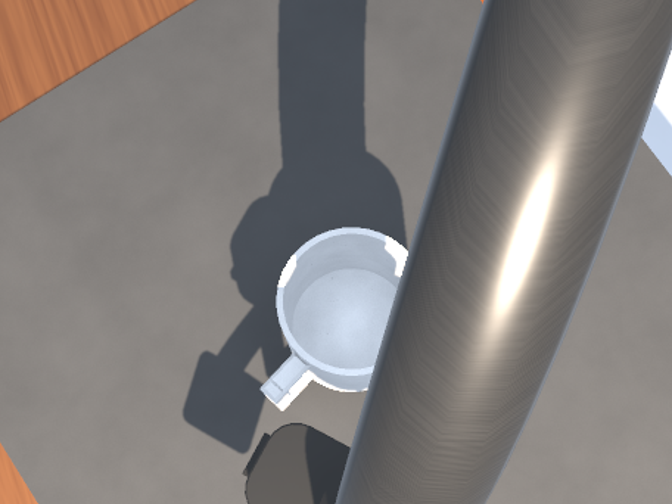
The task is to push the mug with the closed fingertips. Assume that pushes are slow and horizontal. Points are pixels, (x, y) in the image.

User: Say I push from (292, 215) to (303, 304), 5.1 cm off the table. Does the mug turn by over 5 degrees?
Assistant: Yes.
